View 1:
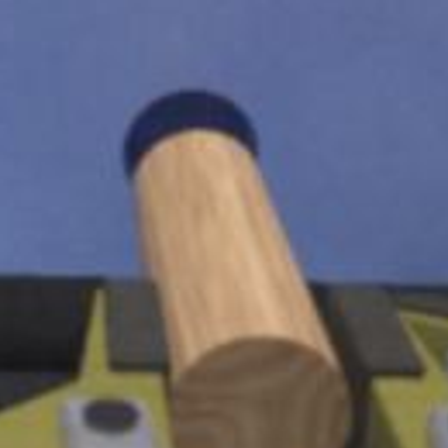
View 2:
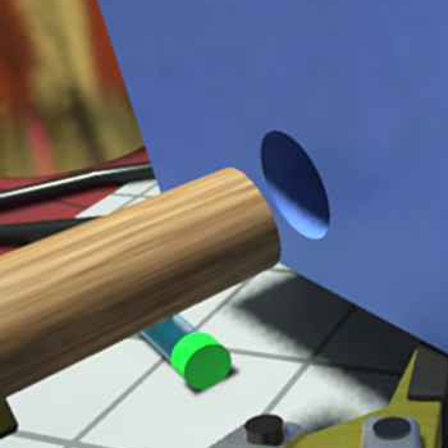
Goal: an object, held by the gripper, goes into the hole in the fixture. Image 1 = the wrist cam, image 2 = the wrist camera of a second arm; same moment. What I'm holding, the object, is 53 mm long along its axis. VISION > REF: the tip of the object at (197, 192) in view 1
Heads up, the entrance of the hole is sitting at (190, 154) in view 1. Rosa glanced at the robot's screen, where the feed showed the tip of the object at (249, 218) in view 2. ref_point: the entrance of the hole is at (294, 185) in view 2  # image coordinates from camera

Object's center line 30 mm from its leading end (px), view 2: (45, 308)
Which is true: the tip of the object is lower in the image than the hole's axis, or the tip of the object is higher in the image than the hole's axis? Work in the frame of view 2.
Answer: Lower
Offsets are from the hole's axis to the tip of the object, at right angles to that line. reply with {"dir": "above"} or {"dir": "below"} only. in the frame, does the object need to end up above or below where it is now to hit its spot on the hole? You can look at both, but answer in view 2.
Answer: {"dir": "above"}
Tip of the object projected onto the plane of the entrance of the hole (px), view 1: (190, 168)
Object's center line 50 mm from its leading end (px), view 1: (253, 397)
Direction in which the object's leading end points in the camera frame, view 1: [-0.01, -0.33, 0.94]
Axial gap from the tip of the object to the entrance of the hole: 0.9 cm
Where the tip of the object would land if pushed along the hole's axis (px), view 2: (297, 197)
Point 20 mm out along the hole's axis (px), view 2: (175, 236)
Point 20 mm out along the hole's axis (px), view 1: (206, 212)
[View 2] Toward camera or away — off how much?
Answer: 1 mm away from the camera.
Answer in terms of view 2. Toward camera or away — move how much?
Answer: 1 mm toward the camera.
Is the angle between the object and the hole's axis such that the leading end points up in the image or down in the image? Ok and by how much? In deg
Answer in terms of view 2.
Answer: 0 degrees
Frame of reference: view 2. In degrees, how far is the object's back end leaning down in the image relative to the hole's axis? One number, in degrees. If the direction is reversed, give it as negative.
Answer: 0
